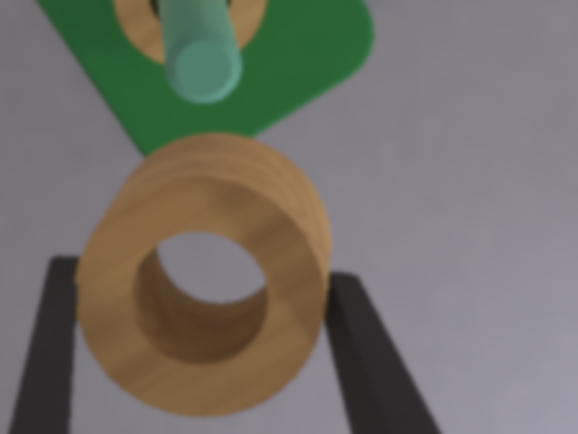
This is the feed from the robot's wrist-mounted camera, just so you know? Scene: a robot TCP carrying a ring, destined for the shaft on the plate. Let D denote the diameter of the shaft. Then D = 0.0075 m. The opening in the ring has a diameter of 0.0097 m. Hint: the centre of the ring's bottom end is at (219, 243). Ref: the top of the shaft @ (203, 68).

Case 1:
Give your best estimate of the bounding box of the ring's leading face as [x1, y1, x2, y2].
[108, 133, 330, 349]
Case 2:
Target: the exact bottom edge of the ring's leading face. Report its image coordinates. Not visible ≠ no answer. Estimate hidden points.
(218, 349)
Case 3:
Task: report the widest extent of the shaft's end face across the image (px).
56
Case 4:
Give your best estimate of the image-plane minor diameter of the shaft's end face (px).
54
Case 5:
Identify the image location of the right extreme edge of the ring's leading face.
(331, 244)
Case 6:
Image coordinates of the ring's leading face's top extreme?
(219, 132)
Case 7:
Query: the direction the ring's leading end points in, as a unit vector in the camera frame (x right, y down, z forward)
[0.07, -0.26, 0.96]
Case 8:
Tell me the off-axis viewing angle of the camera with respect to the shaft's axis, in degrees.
14
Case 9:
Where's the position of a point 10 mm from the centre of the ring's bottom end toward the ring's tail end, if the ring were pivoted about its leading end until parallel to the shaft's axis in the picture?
(226, 289)
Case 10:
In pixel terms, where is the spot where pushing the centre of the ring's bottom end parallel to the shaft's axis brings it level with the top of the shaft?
(198, 110)
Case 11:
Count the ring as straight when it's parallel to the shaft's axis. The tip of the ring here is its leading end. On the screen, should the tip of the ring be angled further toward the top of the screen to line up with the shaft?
Yes
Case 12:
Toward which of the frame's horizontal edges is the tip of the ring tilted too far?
Toward the bottom edge
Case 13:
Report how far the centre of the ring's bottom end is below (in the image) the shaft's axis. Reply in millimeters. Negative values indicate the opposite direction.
+4
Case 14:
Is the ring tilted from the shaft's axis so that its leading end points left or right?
Right
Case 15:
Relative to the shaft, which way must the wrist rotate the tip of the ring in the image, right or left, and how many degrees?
Left, 8 degrees
